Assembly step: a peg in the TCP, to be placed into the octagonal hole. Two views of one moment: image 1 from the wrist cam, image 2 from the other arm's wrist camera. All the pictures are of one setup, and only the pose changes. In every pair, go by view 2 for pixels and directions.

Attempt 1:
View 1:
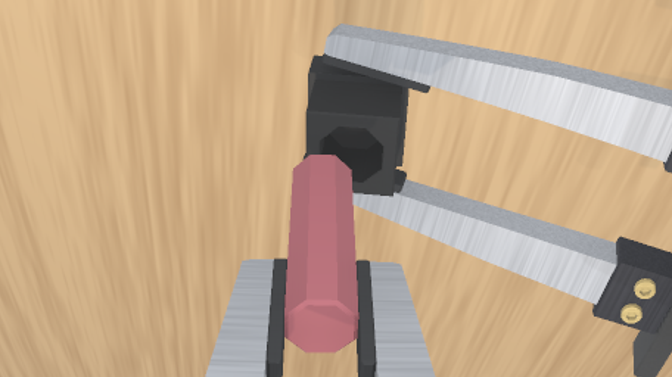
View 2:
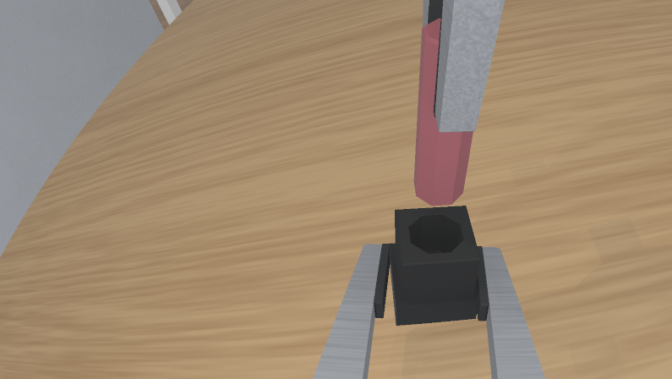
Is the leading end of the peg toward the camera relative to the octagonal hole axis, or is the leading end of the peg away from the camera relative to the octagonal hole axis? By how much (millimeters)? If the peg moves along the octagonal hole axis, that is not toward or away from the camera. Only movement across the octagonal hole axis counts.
Away, 4.8 mm
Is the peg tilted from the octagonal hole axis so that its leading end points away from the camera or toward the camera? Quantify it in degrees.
Away, 6 degrees
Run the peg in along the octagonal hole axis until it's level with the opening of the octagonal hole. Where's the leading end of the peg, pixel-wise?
(435, 218)
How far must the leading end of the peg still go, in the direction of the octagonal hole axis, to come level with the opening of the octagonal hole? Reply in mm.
10.1 mm

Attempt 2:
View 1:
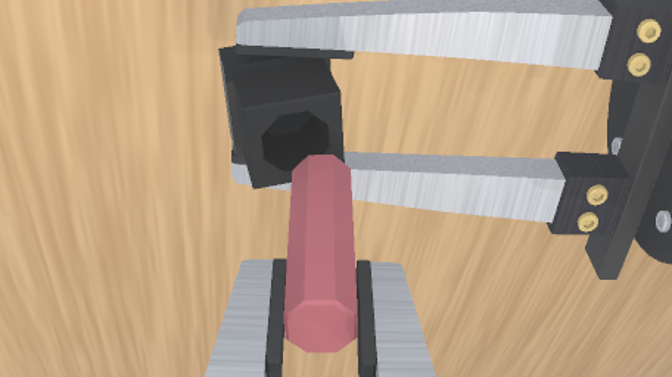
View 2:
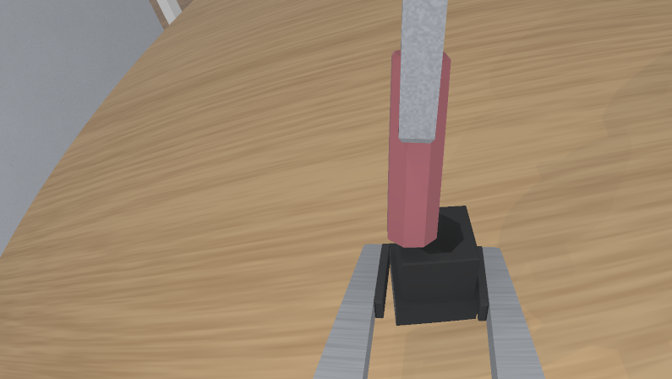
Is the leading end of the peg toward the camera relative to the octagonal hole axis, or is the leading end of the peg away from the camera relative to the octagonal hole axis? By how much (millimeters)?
Toward, 4.8 mm
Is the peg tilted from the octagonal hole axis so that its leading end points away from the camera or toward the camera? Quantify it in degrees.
Toward, 13 degrees
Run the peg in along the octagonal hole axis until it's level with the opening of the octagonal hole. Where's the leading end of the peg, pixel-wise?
(411, 246)
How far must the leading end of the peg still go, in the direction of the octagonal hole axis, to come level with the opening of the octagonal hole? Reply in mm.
3.8 mm

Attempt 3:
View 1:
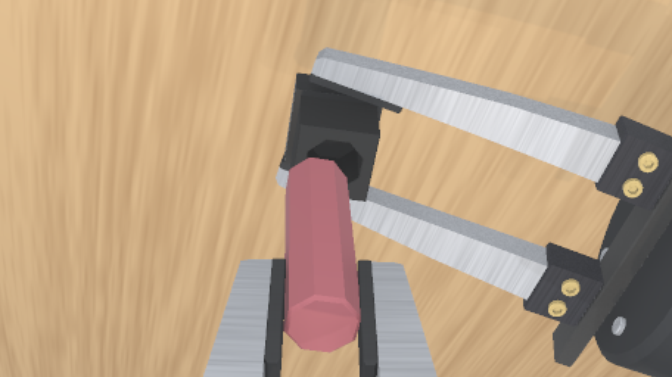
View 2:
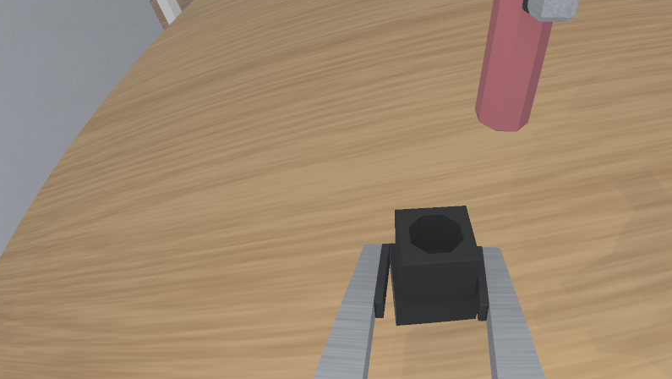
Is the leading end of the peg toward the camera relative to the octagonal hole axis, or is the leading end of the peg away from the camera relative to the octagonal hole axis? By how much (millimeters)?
Away, 9.4 mm
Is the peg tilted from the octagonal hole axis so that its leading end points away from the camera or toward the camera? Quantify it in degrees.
Away, 1 degree
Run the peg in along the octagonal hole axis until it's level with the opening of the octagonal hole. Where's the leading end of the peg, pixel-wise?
(484, 212)
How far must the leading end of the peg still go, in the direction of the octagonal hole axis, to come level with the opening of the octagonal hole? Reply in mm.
29.0 mm

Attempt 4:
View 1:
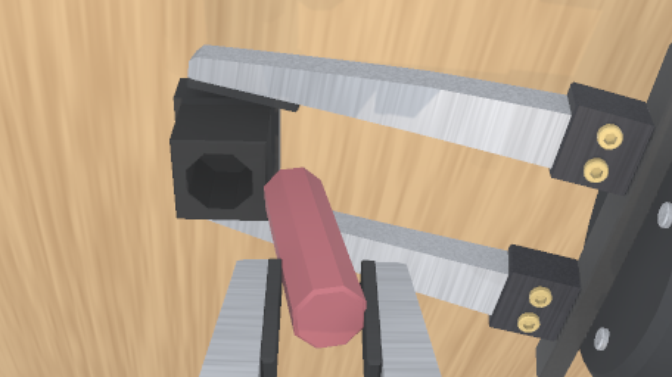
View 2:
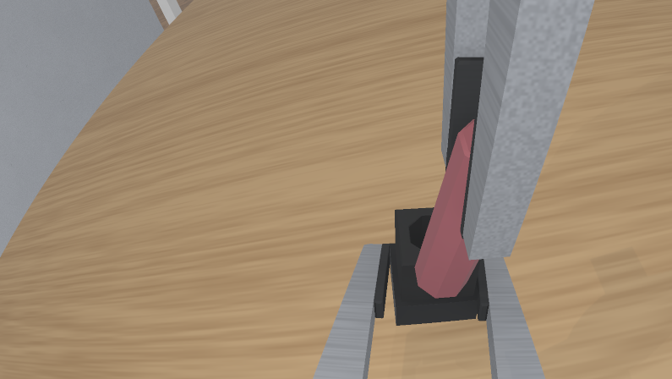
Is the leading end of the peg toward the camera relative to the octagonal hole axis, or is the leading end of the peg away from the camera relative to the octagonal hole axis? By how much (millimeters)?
Toward, 14.3 mm
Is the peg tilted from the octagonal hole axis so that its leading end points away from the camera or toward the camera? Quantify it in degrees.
Away, 8 degrees
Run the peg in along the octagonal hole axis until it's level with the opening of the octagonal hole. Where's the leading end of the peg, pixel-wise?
(439, 279)
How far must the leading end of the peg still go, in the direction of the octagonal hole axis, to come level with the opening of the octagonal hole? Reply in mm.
1.2 mm

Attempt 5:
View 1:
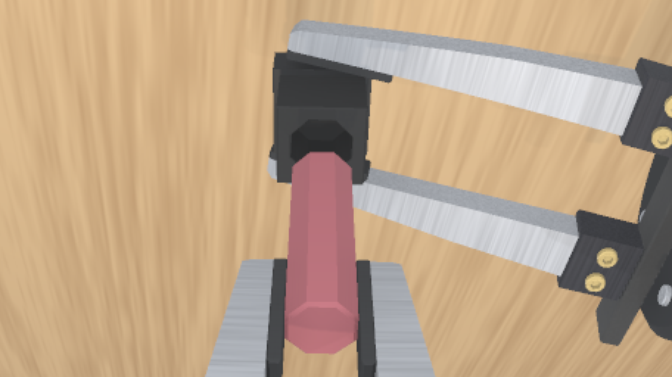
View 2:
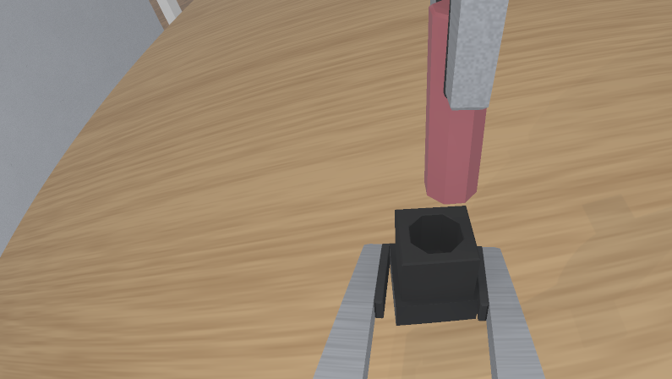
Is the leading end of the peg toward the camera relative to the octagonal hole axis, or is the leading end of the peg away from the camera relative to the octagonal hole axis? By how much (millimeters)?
Away, 0.5 mm
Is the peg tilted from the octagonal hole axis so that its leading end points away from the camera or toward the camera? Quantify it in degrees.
0 degrees
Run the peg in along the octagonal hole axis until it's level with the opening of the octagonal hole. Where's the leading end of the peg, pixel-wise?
(445, 232)
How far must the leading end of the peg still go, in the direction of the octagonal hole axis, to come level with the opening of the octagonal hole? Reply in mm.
14.3 mm

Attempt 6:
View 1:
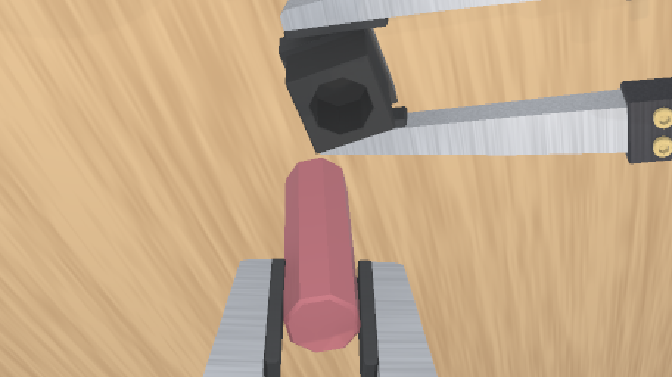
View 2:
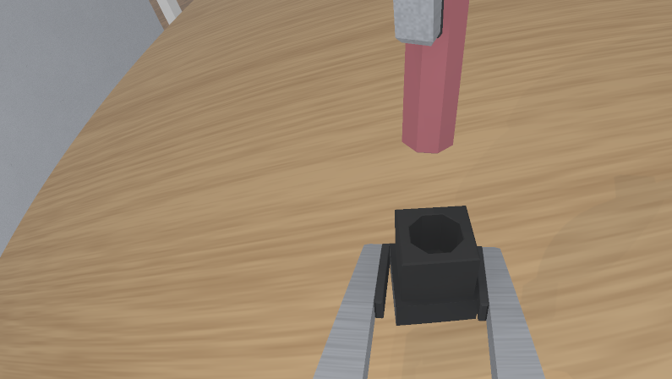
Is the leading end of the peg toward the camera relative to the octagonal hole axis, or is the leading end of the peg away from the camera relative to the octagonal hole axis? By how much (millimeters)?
Away, 6.4 mm
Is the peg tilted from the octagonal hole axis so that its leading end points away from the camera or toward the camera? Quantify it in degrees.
Away, 1 degree
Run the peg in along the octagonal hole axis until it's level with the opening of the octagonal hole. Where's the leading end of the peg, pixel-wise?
(423, 213)
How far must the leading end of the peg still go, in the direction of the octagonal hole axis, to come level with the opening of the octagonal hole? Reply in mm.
23.2 mm
